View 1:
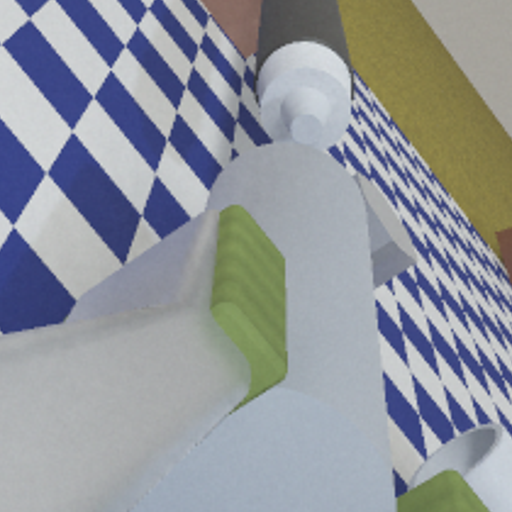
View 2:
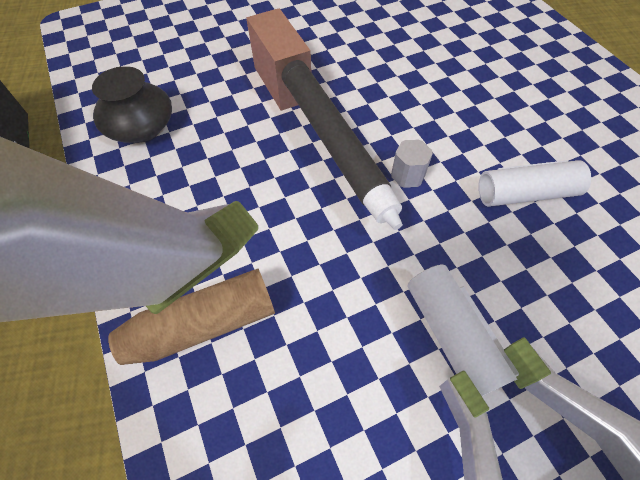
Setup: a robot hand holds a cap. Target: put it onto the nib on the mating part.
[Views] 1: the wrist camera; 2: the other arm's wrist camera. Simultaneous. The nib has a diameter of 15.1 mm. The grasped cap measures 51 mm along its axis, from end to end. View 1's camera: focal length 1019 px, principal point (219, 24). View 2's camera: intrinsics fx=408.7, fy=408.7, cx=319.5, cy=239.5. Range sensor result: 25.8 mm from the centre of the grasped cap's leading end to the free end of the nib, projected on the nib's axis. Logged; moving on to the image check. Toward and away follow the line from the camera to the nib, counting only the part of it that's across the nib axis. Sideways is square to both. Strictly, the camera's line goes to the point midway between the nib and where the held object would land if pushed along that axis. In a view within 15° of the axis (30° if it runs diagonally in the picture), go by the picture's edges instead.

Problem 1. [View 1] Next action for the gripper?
Swing the cap's tail end 2° right and 2° to the far side, pivoting on its leading end. Move the cap 3 mm right and 2 mm to the near side. Then guide it straight on.
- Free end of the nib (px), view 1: (306, 129)
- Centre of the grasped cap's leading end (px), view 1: (285, 217)
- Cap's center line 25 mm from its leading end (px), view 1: (275, 321)
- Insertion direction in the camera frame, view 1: [0.06, -0.24, 0.97]
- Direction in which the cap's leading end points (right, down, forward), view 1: [0.10, -0.20, 0.97]
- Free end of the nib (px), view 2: (398, 226)
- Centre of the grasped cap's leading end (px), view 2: (426, 276)
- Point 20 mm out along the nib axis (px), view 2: (421, 261)
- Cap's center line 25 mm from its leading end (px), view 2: (457, 327)
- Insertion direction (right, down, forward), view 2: [-0.43, -0.78, 0.46]
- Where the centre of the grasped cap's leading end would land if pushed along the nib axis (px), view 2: (396, 230)
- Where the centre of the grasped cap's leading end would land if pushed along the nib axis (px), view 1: (285, 140)
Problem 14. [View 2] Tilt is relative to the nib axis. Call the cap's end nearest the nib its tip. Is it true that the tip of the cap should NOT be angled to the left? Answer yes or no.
no
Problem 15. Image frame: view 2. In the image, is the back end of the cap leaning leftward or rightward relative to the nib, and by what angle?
Leftward, 3°
